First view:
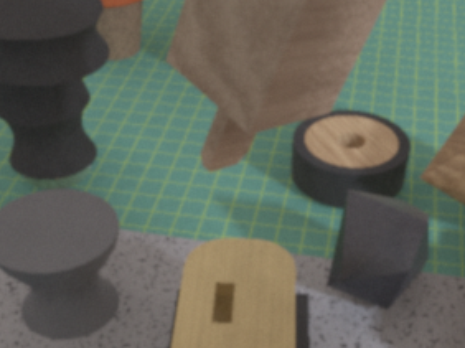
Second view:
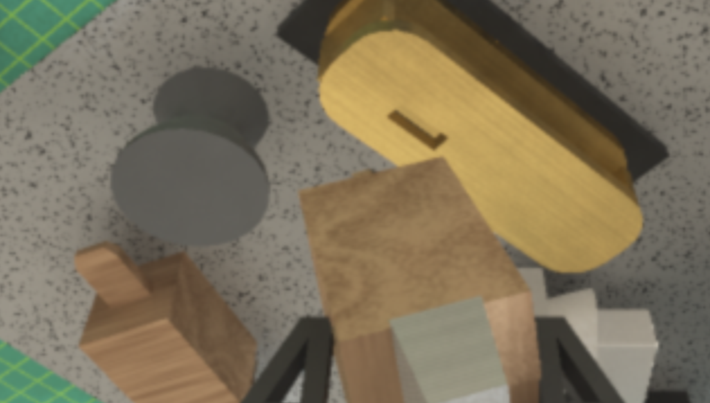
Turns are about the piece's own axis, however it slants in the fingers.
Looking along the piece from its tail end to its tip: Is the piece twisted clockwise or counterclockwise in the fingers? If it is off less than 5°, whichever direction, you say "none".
Counterclockwise
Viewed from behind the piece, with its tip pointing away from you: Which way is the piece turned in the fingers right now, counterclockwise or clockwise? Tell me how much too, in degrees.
8.1° counterclockwise
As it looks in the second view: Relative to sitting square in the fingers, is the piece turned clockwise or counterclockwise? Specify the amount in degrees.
8.1° counterclockwise
